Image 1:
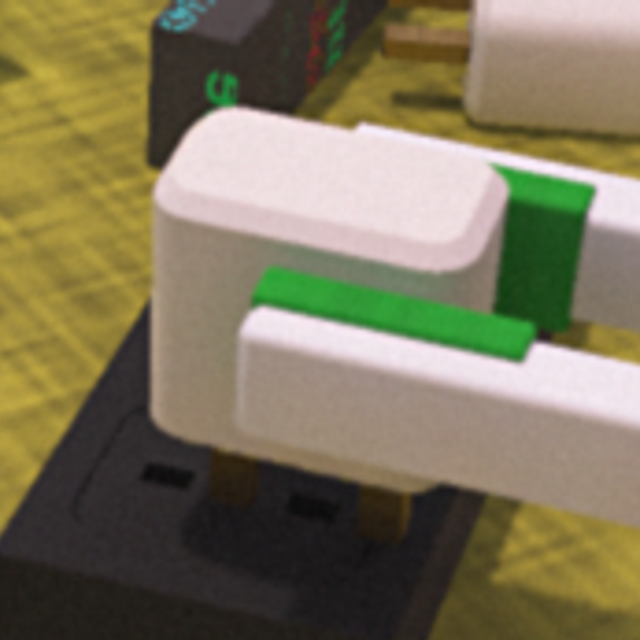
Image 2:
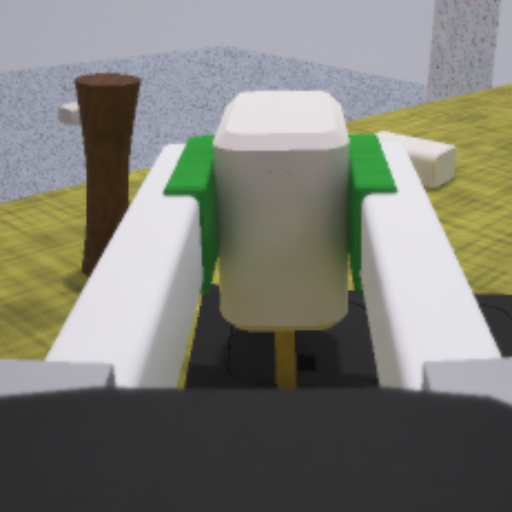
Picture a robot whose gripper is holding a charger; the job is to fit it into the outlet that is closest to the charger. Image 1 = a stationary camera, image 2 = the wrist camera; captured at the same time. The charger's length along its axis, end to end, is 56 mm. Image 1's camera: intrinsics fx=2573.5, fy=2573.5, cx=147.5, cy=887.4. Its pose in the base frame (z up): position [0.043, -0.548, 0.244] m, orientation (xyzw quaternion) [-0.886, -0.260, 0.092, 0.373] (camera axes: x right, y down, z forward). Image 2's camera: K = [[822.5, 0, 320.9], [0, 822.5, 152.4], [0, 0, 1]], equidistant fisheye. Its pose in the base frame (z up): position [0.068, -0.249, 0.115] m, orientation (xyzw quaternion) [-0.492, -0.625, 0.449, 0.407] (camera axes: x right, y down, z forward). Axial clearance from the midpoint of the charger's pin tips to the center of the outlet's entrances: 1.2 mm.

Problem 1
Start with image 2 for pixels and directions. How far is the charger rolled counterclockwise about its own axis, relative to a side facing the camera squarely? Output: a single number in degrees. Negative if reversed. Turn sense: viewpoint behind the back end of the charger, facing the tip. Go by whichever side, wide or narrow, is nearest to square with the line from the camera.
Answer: -1

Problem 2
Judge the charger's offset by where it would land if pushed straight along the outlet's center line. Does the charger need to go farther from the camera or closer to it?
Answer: Farther from the camera, by 11 mm.
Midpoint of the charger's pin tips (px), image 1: [306, 516]
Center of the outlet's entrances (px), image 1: [239, 490]
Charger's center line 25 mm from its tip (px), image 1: [317, 374]
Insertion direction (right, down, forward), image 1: [-0.03, 0.71, 0.71]
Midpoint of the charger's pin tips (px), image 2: [286, 357]
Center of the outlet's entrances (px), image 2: [303, 338]
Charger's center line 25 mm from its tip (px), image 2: [284, 254]
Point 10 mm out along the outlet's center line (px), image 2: [305, 300]
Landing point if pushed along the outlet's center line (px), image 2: [286, 361]
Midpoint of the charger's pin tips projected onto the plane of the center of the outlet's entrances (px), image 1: [306, 522]

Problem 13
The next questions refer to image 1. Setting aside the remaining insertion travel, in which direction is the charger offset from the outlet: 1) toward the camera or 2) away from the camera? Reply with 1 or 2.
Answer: 1

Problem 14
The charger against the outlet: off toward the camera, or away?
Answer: toward the camera

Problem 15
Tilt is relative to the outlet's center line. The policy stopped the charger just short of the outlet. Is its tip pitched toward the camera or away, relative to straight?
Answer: Its tip is pitched away from the camera.
